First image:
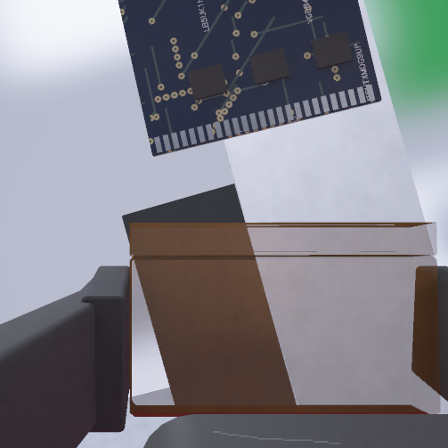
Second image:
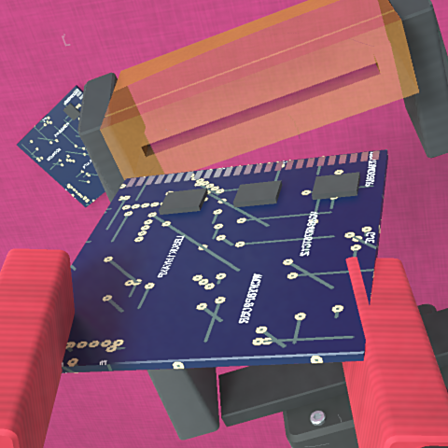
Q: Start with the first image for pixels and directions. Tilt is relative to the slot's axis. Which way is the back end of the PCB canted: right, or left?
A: It's canted left.
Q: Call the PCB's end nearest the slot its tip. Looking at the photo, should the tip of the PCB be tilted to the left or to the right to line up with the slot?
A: To the left.
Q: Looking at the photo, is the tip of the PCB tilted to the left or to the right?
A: To the right.
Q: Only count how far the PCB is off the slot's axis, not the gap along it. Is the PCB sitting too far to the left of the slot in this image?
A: Yes
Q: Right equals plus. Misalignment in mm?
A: -2 mm
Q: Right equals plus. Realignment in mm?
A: 2 mm
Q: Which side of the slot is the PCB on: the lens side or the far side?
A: the lens side
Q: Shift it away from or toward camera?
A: Away
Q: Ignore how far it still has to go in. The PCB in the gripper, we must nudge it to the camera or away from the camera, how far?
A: Away from the camera, 3 mm.
